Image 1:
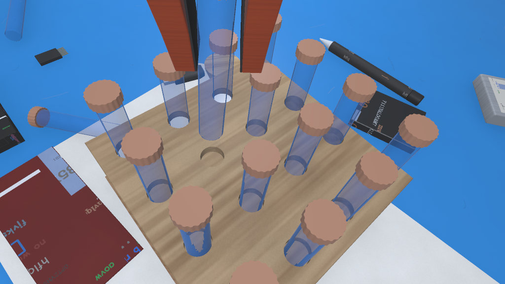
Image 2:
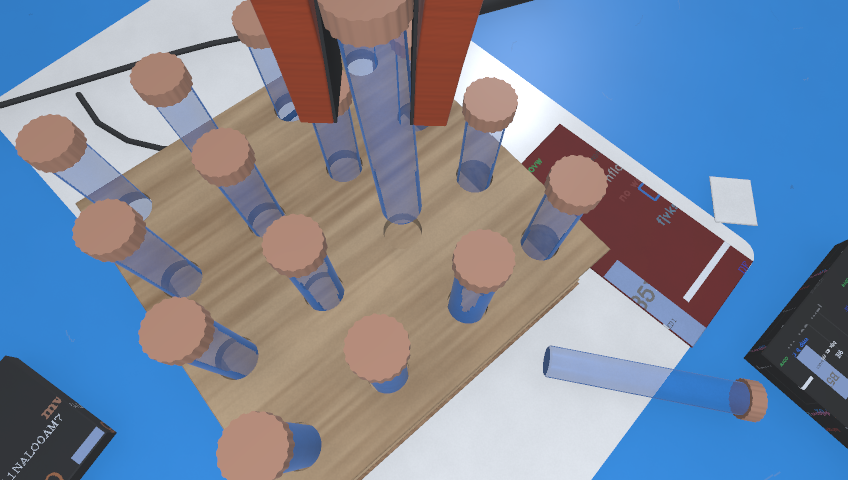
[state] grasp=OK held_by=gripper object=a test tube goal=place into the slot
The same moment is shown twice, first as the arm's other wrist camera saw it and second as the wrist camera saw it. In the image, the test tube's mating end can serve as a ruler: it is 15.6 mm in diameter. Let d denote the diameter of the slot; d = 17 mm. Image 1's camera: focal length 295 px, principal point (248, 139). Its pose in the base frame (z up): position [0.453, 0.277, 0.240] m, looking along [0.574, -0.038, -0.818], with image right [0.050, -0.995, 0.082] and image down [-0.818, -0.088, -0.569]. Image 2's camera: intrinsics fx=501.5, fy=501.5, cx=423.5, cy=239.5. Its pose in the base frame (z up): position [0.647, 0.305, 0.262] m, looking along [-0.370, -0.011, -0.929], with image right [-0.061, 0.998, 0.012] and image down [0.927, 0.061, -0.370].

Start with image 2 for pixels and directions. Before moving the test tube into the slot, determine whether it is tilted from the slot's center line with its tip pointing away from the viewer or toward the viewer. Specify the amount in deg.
0.7 degrees toward
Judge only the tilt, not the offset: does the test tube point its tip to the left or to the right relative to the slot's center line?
right
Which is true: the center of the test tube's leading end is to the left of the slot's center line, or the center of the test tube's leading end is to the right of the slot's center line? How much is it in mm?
0.3 mm right
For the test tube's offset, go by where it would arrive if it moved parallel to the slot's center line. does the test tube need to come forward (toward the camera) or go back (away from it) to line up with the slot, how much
back, 1.8 mm
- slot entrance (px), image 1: (212, 156)
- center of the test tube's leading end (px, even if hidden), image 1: (211, 131)
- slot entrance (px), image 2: (402, 230)
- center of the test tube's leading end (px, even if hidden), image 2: (401, 207)
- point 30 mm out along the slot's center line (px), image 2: (400, 200)
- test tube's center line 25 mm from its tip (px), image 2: (396, 174)
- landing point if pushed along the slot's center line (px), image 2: (403, 234)
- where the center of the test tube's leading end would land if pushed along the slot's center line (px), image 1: (211, 154)
